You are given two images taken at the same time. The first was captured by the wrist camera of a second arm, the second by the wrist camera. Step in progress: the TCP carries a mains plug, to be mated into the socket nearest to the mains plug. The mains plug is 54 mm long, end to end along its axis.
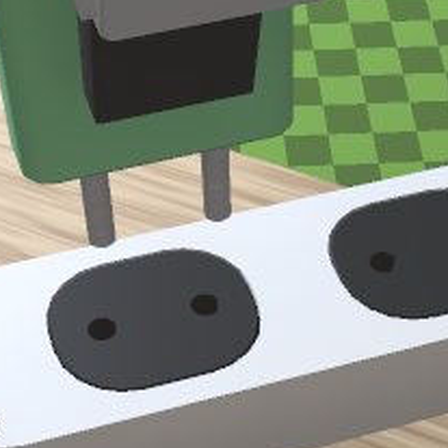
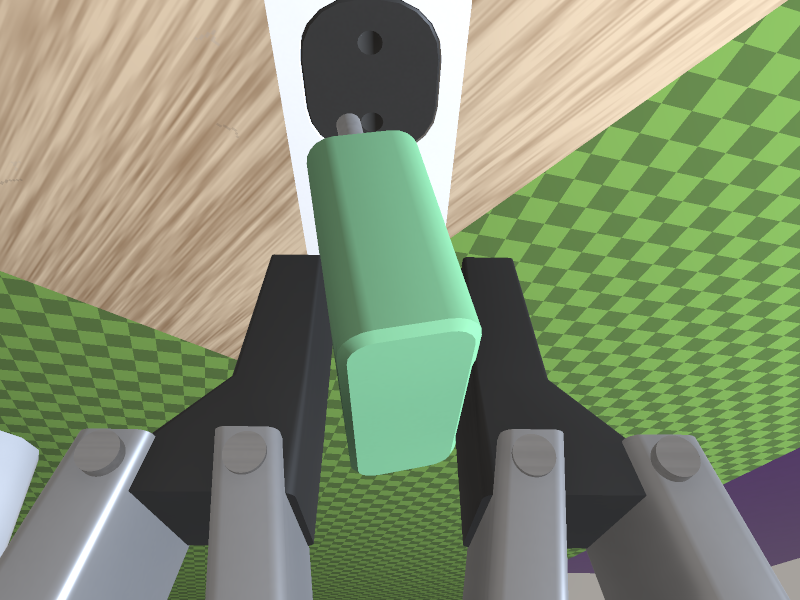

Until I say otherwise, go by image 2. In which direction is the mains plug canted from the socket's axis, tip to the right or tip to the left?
Left
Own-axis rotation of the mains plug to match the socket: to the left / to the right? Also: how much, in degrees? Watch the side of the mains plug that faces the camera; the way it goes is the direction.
Left, 0.1°
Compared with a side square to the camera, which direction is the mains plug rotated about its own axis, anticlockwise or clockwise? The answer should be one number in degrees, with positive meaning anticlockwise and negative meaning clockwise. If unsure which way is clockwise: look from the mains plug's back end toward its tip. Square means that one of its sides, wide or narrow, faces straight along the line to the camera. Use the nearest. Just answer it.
-7.3
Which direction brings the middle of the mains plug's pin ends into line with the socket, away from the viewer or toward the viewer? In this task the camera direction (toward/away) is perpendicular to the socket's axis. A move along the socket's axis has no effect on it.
Toward
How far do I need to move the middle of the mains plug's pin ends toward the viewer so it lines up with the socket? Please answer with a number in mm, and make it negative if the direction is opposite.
0.9
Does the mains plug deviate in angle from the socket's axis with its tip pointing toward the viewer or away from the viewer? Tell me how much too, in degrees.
Away, 0.6°
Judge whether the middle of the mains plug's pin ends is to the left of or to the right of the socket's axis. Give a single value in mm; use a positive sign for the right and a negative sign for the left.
-4.1
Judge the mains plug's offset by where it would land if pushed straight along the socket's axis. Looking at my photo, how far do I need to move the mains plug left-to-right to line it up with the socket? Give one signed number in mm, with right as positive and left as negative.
+4.1 mm
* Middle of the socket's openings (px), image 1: (153, 316)
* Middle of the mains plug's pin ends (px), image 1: (160, 228)
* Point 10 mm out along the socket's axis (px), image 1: (152, 279)
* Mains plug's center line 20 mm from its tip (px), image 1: (150, 119)
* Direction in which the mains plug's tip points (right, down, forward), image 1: [0.05, 0.71, 0.70]
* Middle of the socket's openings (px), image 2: (371, 84)
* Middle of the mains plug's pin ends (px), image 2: (350, 165)
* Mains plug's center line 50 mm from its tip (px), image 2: (402, 393)
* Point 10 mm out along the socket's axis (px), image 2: (371, 111)
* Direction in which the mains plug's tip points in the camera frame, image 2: [-0.20, -0.78, 0.59]
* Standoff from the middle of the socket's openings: 26.1 mm
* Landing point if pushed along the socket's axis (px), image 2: (352, 88)
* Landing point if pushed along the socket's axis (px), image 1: (164, 332)
